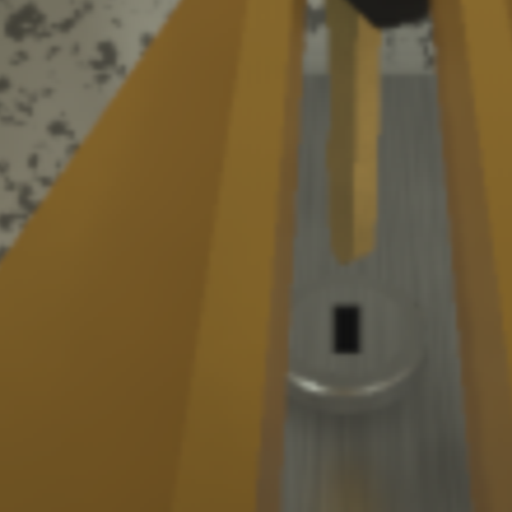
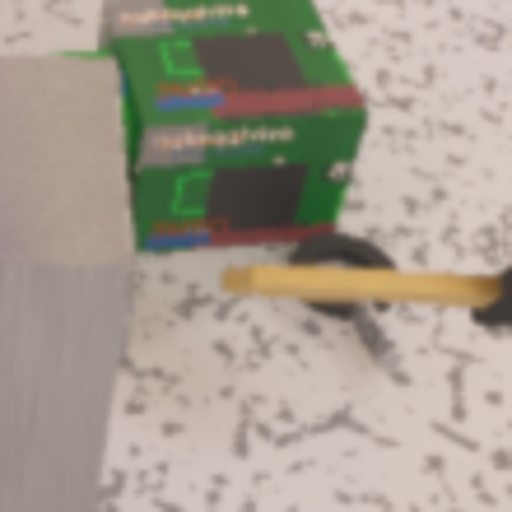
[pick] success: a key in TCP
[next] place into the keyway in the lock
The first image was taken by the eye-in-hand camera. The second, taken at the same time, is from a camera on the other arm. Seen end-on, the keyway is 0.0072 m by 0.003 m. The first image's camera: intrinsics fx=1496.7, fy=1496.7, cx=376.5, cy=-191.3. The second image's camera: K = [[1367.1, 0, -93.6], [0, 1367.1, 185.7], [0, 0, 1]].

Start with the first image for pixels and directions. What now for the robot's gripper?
Turn the key 28° clockwise, as seen from its rear end. Shift the key 1.7 mm farther from the camera. Then slide it straight in.

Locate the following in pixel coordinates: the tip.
(347, 255)

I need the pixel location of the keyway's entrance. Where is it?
(346, 328)

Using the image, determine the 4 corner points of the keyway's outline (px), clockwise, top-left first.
(332, 304), (360, 304), (360, 354), (331, 354)

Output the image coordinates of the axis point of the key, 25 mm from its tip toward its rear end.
(351, 46)

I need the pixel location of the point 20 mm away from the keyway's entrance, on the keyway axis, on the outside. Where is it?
(348, 175)

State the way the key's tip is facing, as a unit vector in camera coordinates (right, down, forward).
[-0.02, 0.91, 0.42]

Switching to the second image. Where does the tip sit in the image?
(222, 281)

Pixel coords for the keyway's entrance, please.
(127, 287)

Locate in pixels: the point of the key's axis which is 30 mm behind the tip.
(475, 291)

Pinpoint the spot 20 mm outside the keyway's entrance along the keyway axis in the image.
(292, 293)

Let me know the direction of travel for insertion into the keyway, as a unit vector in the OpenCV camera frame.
[-1.00, -0.03, 0.05]

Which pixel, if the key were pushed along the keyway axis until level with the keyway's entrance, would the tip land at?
(128, 277)

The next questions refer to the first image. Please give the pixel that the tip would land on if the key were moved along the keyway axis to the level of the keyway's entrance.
(346, 341)
